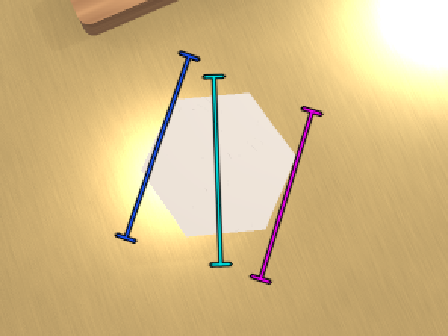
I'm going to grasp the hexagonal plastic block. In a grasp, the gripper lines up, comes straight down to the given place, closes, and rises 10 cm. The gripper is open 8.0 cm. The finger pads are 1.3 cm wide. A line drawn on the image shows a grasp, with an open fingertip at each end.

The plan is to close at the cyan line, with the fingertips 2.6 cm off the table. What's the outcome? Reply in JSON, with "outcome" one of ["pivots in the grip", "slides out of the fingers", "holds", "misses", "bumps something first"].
{"outcome": "holds"}
